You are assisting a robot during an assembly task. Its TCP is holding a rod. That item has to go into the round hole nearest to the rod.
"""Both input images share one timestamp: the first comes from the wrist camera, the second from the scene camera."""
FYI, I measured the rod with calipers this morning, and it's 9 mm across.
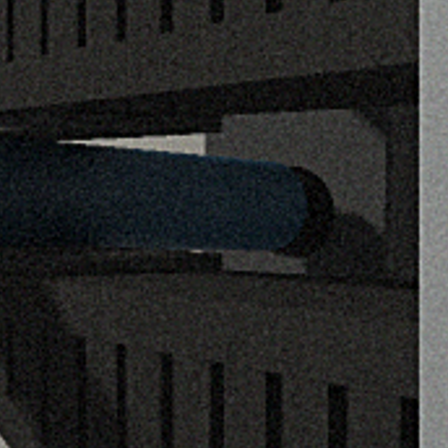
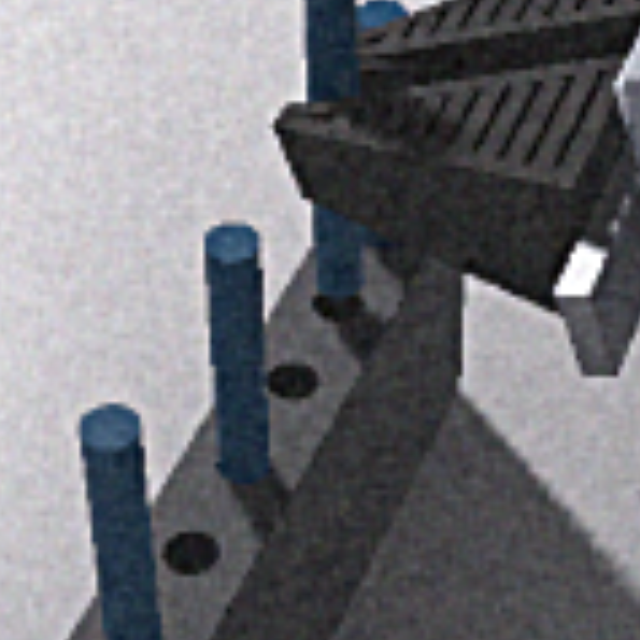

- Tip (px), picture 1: [267, 206]
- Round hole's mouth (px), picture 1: [292, 212]
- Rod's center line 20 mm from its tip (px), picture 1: [147, 199]
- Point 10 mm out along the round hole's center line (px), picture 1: [240, 212]
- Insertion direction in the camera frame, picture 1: [0.67, 0.01, 0.74]
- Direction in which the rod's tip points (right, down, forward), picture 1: [0.69, 0.04, 0.72]
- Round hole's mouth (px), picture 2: [338, 303]
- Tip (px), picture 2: [339, 281]
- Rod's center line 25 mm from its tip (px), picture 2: [336, 174]
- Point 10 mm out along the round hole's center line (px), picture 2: [338, 263]
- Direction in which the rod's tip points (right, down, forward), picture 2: [0.00, 0.75, 0.66]
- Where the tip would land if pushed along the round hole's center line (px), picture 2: [339, 301]
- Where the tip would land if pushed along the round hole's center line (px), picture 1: [292, 206]
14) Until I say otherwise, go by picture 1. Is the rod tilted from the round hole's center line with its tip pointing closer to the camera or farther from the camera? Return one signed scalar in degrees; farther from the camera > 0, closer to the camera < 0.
-2
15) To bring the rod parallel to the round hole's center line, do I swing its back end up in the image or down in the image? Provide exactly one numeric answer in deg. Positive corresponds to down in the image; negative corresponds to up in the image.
1
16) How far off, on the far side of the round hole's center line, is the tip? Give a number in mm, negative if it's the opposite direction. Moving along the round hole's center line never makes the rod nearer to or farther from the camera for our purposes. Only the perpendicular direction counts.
0.0
